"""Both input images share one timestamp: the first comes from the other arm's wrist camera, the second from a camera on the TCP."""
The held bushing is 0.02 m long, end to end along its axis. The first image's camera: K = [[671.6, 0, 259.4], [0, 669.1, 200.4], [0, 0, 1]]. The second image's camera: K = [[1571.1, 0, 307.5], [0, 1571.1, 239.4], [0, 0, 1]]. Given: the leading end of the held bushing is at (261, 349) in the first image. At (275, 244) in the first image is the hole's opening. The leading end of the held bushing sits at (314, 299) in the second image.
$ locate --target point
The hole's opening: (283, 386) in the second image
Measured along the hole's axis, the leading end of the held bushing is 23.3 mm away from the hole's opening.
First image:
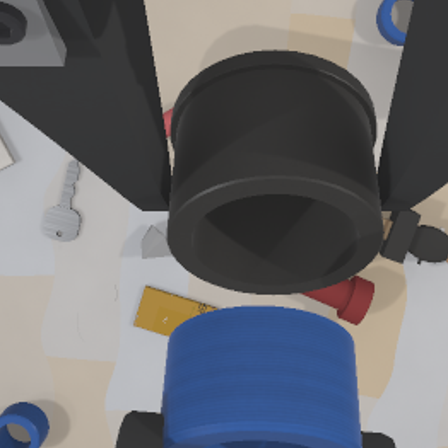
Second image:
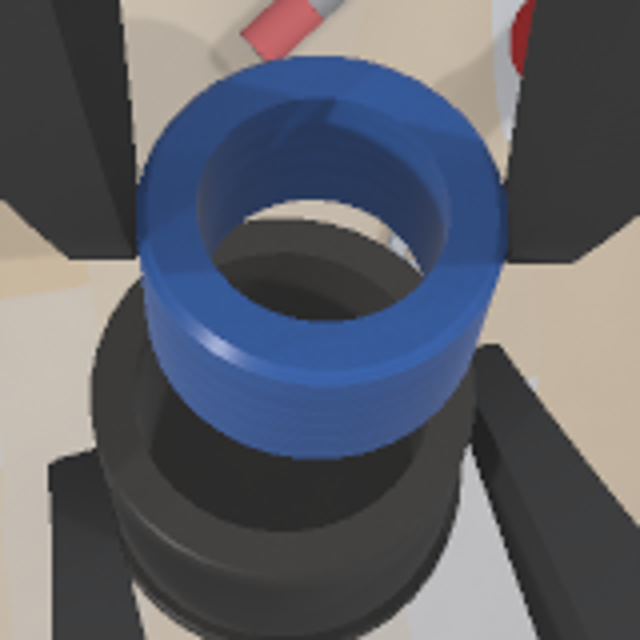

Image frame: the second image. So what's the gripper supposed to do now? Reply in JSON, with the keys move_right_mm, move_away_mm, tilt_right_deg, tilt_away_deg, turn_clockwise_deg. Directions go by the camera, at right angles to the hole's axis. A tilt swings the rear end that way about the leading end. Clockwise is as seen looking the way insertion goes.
{"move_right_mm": -2.9, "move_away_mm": -0.3, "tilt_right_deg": -1, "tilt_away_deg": 0, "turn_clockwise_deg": 0}
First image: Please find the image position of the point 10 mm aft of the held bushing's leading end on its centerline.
(260, 402)
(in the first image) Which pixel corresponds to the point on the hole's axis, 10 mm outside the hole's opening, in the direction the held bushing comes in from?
(275, 287)
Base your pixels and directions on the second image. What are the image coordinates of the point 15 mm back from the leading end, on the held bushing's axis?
(320, 231)
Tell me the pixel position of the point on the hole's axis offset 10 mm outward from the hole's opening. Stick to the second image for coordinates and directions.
(283, 352)
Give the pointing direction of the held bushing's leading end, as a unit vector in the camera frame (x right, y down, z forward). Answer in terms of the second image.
[-0.04, 0.45, 0.89]
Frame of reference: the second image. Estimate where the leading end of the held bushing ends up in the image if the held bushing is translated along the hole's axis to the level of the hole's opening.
(308, 384)
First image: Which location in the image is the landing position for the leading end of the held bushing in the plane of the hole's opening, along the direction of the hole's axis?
(261, 242)
